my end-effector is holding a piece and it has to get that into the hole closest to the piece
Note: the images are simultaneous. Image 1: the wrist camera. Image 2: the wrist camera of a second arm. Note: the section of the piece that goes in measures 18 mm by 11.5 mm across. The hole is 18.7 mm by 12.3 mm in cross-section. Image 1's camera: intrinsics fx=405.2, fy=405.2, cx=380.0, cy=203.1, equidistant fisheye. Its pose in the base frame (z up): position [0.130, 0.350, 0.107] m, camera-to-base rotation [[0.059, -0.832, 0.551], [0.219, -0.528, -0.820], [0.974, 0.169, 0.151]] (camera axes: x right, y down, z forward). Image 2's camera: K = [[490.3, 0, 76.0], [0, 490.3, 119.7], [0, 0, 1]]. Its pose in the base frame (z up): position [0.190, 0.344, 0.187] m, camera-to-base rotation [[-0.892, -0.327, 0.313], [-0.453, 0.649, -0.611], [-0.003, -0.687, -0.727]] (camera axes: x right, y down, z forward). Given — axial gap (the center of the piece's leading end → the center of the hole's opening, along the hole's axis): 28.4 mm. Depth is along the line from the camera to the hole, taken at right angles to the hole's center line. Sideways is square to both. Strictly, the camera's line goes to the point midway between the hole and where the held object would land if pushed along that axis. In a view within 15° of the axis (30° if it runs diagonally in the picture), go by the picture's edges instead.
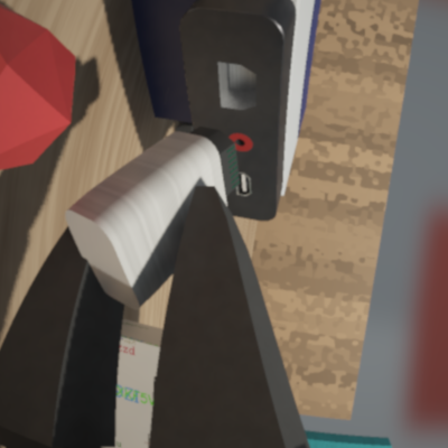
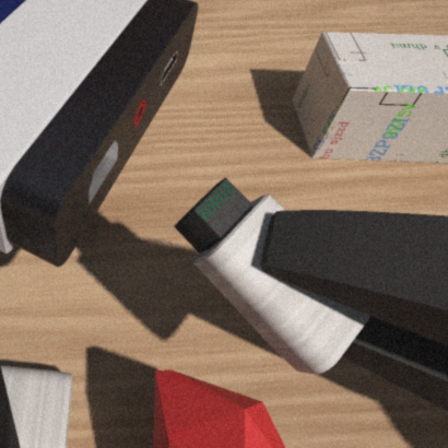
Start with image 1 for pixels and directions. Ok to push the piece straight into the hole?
No. Swing the piece's tail end 23 degrees right and 9 degrees away from the camera, pivoting on its tip. Turn it 12 degrees clockwise, as seen from its tail end. Move the piece 3.7 mm left. Then guide it straight in.

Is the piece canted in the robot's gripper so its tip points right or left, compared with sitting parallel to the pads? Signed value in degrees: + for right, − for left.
19
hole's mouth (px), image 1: [237, 88]
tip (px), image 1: [221, 159]
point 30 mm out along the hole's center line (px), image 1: [206, 159]
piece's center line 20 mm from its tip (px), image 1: [173, 198]
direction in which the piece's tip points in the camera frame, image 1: [0.30, -0.54, 0.79]
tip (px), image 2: [202, 199]
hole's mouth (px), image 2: [104, 168]
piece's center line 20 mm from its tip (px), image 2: [259, 257]
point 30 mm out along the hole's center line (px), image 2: [204, 211]
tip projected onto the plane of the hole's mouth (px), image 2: [105, 159]
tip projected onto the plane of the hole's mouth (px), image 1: [248, 91]
